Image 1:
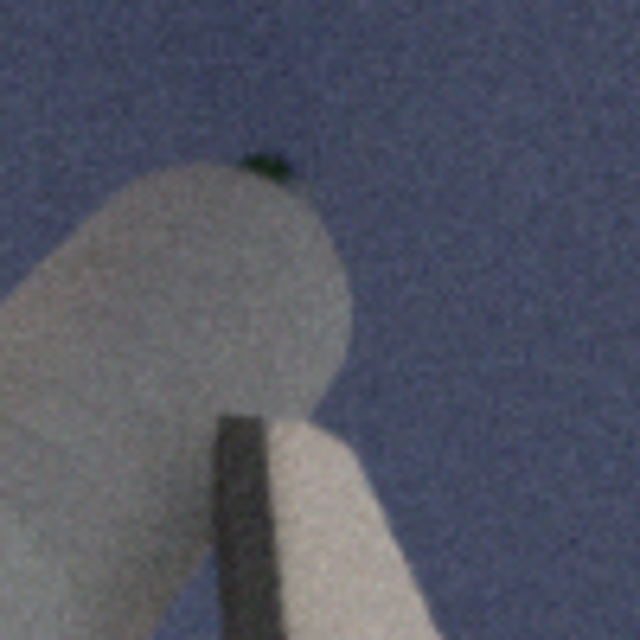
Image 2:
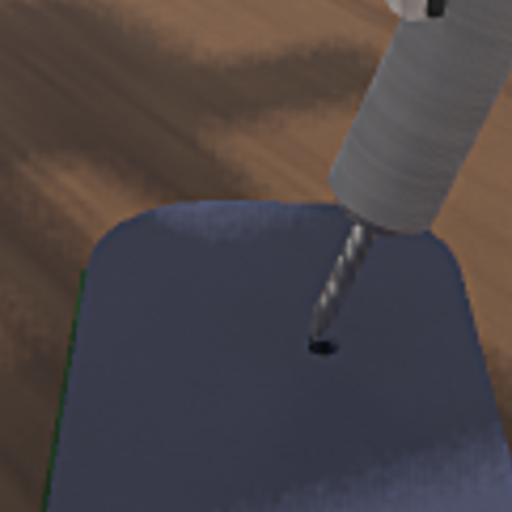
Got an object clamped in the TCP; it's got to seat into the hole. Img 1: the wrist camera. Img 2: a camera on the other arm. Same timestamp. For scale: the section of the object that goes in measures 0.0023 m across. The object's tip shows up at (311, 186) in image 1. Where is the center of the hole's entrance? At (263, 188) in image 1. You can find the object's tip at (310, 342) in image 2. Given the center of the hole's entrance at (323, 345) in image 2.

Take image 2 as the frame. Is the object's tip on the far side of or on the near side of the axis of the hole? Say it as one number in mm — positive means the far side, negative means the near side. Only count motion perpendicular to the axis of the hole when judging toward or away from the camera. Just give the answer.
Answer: -2
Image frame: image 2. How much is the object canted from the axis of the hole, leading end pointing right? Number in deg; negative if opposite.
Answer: -19
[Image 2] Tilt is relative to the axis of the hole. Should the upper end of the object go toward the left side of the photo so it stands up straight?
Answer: Yes
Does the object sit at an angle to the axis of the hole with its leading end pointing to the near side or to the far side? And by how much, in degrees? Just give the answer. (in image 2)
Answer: far side, 1°
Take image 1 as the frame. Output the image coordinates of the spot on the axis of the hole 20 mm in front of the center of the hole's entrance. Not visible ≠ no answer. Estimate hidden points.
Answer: (291, 419)
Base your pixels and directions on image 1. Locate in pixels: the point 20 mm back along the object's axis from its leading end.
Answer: (197, 318)
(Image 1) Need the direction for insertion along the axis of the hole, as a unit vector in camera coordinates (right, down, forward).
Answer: [0.05, -0.41, 0.91]
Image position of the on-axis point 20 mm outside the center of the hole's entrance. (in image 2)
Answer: (333, 169)
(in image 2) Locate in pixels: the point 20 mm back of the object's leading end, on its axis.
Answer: (389, 180)
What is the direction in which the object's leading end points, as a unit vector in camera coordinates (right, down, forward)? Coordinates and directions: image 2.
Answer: [-0.35, 0.82, 0.46]
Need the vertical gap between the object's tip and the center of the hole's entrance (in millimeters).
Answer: 1 mm
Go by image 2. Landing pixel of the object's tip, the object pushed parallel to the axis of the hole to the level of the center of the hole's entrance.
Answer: (310, 353)
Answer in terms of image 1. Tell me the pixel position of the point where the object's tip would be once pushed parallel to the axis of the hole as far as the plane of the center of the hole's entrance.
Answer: (309, 173)
